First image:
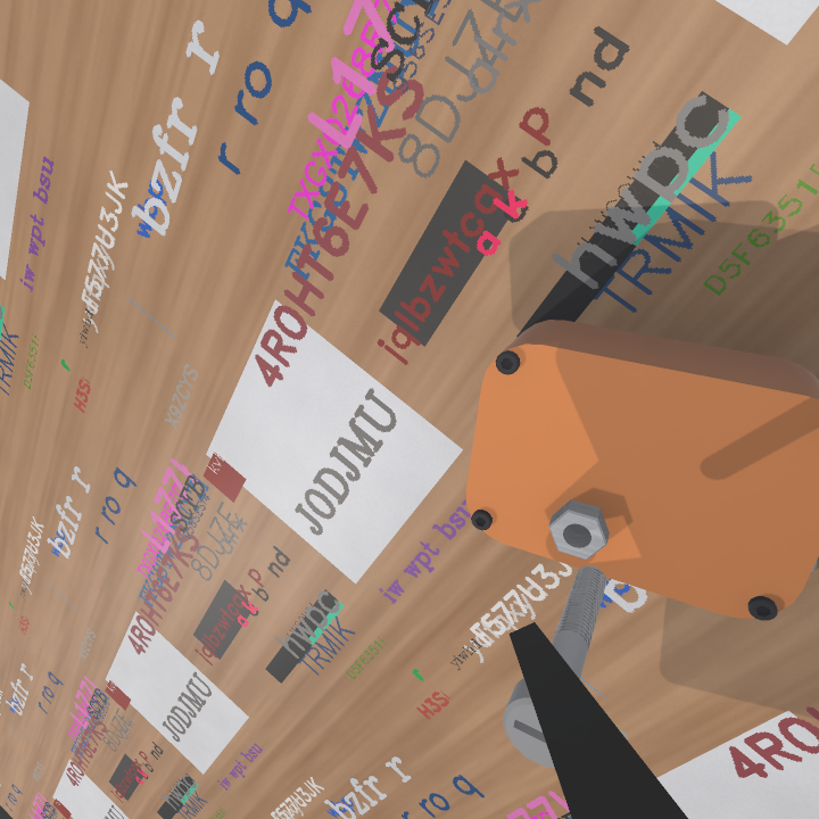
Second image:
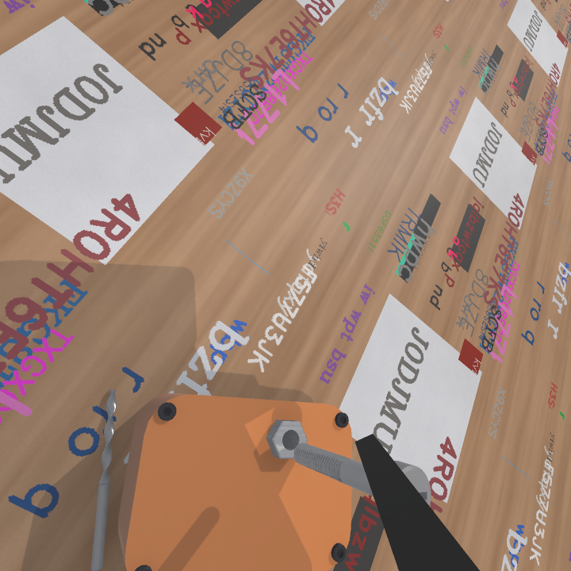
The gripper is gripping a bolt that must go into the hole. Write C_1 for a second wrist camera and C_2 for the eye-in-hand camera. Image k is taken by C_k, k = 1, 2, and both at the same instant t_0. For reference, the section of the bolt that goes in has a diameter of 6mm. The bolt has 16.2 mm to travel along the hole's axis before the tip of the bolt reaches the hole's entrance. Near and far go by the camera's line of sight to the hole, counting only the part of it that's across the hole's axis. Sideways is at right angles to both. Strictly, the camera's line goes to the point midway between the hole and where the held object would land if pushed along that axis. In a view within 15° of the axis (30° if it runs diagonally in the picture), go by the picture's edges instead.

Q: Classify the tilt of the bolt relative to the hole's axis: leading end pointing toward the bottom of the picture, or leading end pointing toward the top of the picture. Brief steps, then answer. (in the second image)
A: Leading end at [301, 453]
20 mm back along its center line: [344, 470]
If it were straight, that would be at [341, 465]
The difference has a component of 3.5 px toward the bottom of the picture
At about 4.39 px/mm, that's 3.5 / 4.39 = 0.8 mm
Its rear end leans asin(0.8 / 20) = 2° that way, so its leading end points toward the top of the picture
Answer: Up
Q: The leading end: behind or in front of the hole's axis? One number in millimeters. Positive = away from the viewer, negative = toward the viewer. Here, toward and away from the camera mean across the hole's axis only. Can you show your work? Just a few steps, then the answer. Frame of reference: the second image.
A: The second image: leading end at [301, 453], hole at [290, 440]
The first image: leading end at [591, 577], hole at [577, 536]
Let g be the gap along the axis, d the offset away from the second image's camera, and s the offset downward in the second image
s ≈ 2.8 mm
In the second image it looks 3.9 mm out along the axis: 0.48 g + 0.88 d - 0.02 s = 3.9
In the first image it looks 7.2 mm out along the axis: 0.54 g - 0.17 d - 0.82 s = 7.2
Solving: g = 16.2 mm, d = -4.3 mm
Answer: -4.3
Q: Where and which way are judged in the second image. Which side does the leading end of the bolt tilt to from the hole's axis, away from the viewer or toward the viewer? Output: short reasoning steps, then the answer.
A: Leading end at [301, 453]
20 mm back along its center line: [344, 470]
If it were straight, that would be at [341, 465]
The difference has a component of 4.8 px away from the viewer
At about 3.36 px/mm, that's 4.8 / 3.36 = 1.4 mm
Its rear end leans asin(1.4 / 20) = 4° that way, so its leading end points toward the viewer
Answer: Toward
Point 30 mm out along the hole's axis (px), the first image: [554, 620]
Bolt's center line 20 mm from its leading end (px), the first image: [572, 639]
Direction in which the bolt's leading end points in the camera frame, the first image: [0.45, -0.27, 0.85]
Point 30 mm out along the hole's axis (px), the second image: [342, 453]
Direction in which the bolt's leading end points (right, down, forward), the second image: [-0.50, 0.17, 0.85]
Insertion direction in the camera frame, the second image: [-0.45, 0.23, 0.86]
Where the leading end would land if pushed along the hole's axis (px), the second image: [277, 445]
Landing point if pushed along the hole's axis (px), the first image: [599, 535]
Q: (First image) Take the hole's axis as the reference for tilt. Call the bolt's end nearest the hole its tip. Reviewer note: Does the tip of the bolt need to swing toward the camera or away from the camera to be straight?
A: The tip needs to swing 3° toward the camera.
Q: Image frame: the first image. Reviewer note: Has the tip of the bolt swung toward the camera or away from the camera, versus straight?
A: The tip has swung 3° away from the camera.
